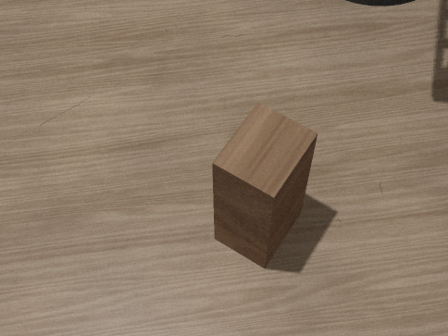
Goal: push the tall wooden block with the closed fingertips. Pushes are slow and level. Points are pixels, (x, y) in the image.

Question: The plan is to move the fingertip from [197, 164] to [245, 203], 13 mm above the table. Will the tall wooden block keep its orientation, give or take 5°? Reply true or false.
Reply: true
